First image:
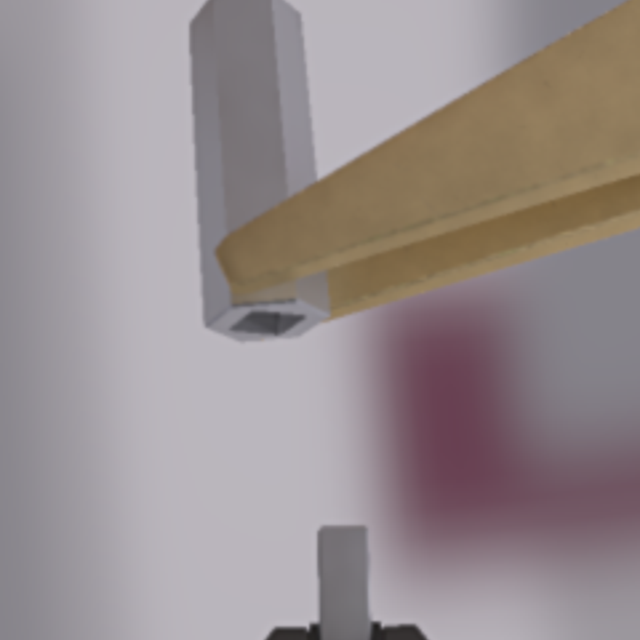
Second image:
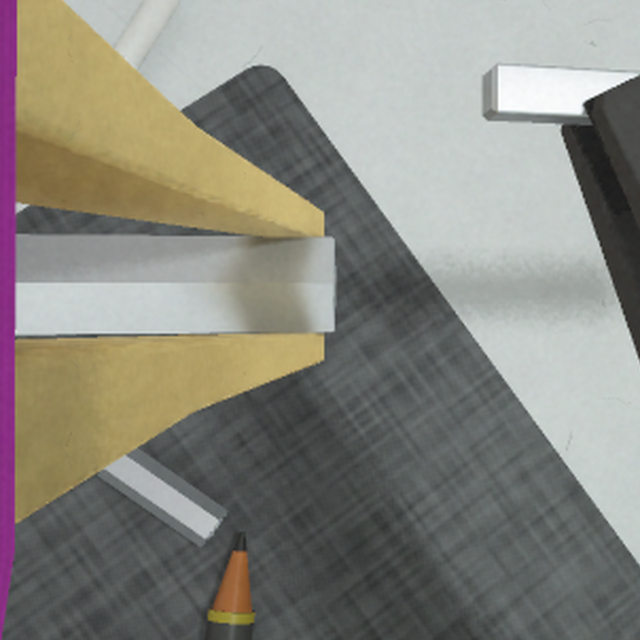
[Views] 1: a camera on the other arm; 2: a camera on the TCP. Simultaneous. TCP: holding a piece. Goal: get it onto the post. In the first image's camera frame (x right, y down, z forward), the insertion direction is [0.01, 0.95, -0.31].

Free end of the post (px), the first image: (343,528)
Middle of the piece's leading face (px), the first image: (267,323)
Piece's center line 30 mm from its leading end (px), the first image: (249,85)
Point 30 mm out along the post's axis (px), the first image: (338,301)
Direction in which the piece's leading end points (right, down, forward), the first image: [0.09, 0.95, -0.31]
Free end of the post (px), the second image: (486,92)
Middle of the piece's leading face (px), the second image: (333,285)
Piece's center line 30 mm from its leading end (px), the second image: (88,285)
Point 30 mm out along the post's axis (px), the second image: (245,79)
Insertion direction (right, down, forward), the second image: [0.96, 0.00, 0.28]
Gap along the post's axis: 18.6 mm
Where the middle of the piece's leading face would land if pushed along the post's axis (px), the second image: (473,286)
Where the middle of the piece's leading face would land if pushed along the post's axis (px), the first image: (267,491)

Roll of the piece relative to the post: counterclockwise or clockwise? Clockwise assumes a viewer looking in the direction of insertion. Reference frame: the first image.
Counterclockwise

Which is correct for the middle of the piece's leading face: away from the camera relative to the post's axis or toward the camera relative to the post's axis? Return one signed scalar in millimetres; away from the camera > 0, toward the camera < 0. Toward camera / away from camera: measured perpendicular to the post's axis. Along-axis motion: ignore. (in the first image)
-24.2
